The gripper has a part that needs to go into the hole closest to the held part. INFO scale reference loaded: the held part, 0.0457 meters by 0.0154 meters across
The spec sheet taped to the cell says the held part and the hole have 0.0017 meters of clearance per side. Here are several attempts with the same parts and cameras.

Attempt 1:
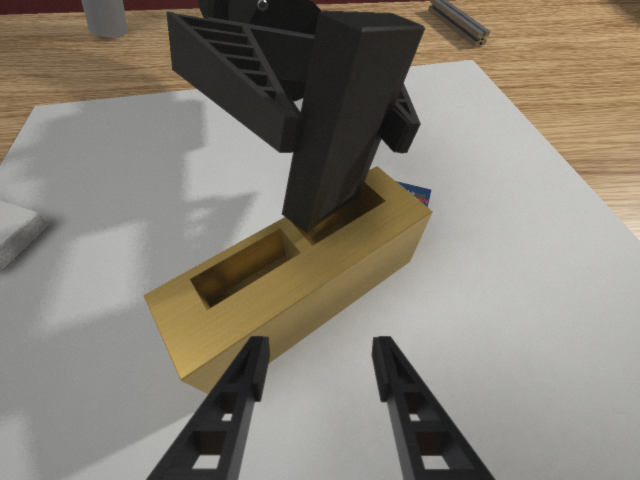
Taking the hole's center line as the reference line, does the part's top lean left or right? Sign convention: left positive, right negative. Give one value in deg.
-13
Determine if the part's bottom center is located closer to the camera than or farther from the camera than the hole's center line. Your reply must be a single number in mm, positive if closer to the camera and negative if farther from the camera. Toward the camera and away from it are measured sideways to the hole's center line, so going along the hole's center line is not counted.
+2.3
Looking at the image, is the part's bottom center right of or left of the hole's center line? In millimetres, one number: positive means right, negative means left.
-8.7

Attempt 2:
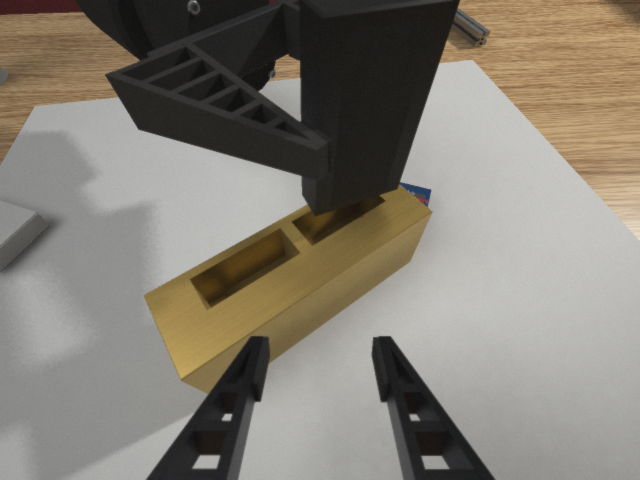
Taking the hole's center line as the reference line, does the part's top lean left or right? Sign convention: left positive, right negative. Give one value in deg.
-3
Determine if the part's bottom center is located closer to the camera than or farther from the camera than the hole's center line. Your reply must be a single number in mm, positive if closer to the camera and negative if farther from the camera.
-1.7
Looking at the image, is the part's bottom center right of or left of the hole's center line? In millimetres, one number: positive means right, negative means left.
+4.6

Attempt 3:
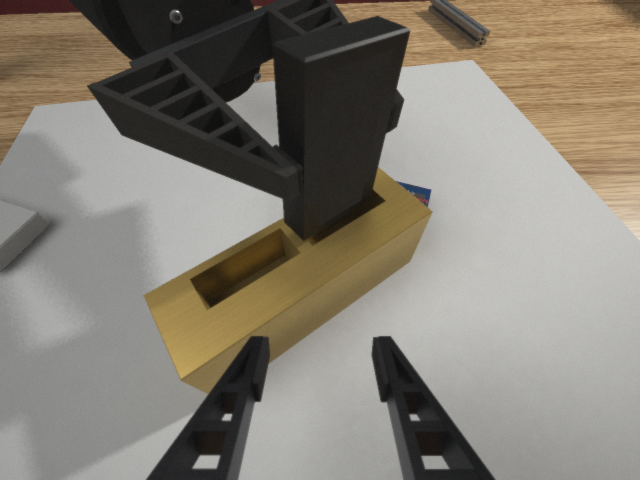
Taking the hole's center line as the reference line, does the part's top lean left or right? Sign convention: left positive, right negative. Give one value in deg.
-3
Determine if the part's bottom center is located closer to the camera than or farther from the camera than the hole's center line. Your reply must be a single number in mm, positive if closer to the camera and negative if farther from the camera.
+3.1
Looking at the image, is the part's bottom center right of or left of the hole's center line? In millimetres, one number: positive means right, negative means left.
-5.7

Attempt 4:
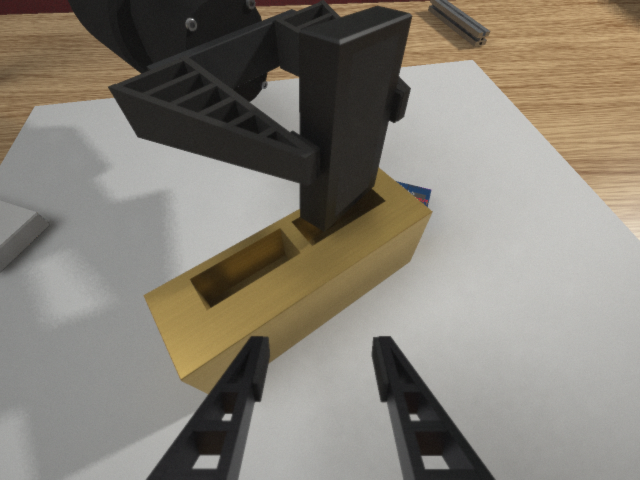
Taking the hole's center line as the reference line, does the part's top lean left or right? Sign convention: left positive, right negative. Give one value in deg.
-3
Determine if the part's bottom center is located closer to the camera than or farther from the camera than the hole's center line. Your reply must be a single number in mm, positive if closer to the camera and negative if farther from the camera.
-3.5
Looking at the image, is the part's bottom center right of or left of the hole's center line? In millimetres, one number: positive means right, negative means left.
-0.6

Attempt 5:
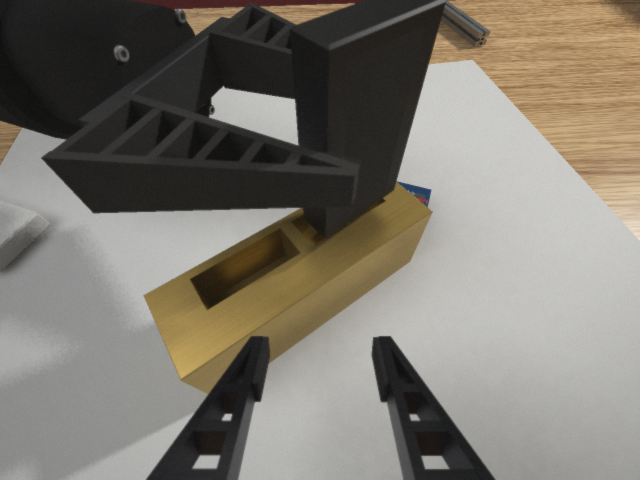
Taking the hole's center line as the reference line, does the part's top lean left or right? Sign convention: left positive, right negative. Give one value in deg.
0
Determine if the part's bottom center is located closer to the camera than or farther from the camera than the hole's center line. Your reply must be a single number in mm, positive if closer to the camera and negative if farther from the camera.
+5.5
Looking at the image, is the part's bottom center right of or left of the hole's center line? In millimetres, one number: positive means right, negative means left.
+5.1

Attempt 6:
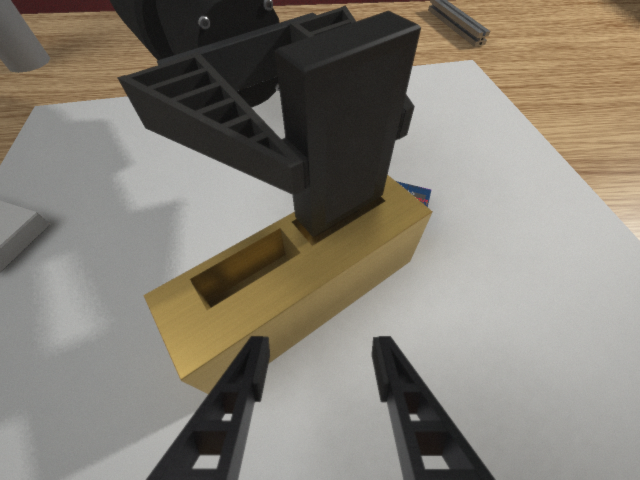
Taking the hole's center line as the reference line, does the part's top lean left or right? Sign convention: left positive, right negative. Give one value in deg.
0
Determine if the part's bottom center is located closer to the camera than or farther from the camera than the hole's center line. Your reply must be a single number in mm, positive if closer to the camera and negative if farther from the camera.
0.0
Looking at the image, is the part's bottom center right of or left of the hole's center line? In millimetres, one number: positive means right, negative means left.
0.0

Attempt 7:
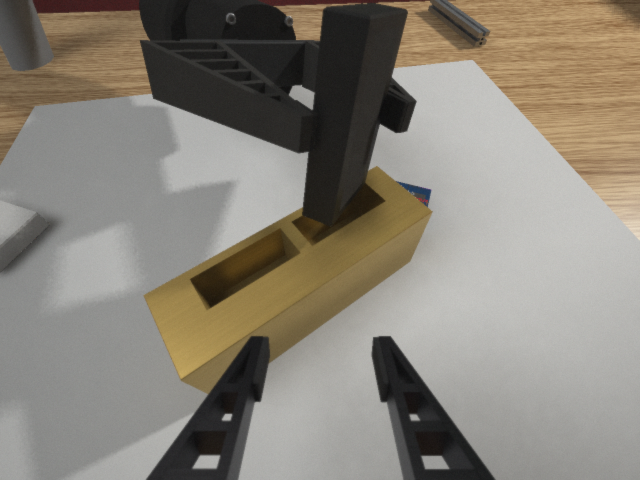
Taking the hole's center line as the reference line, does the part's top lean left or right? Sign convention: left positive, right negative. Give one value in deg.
-6
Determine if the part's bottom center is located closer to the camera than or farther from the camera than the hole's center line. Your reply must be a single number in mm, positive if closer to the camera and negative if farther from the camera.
-2.8
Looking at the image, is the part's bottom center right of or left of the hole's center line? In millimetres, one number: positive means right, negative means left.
-2.3
